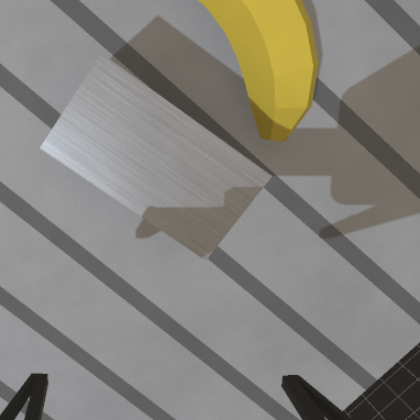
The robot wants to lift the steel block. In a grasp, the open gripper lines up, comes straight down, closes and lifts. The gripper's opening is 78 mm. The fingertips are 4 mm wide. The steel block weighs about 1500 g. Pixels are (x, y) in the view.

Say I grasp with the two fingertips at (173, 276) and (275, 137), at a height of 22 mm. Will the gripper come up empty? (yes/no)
yes
